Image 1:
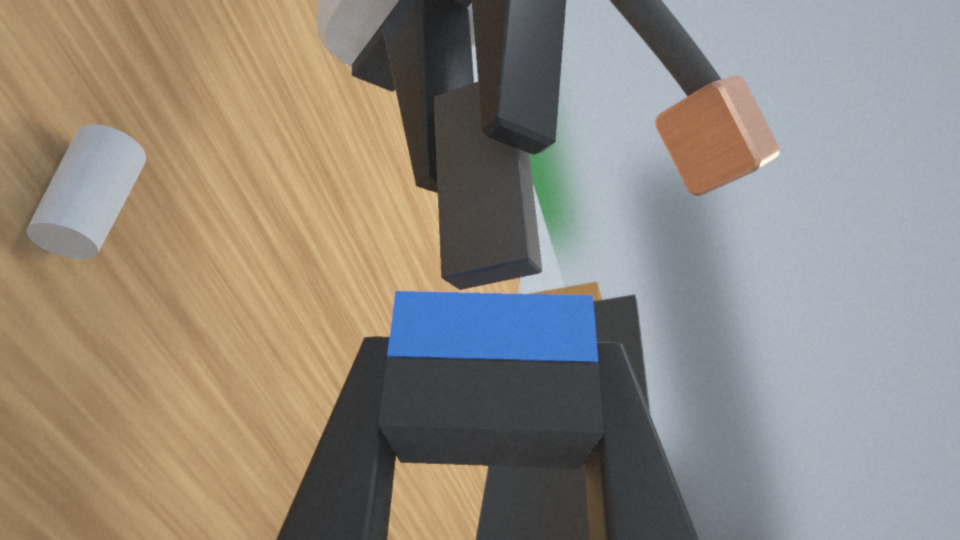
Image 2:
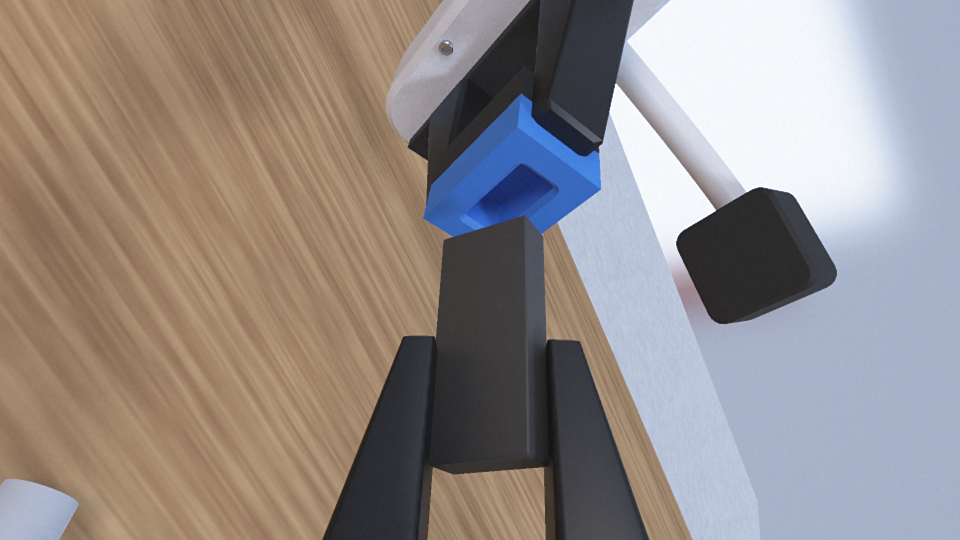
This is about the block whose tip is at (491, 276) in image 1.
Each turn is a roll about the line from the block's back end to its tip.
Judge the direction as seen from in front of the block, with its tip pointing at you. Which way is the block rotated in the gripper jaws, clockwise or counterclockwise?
clockwise

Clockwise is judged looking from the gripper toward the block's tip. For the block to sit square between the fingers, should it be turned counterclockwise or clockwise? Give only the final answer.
clockwise

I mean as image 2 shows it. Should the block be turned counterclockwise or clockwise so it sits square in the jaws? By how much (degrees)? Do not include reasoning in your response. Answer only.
clockwise, 29°

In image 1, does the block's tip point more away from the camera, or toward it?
toward

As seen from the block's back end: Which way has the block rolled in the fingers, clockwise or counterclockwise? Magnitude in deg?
counterclockwise, 29°

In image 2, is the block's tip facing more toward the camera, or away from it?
away
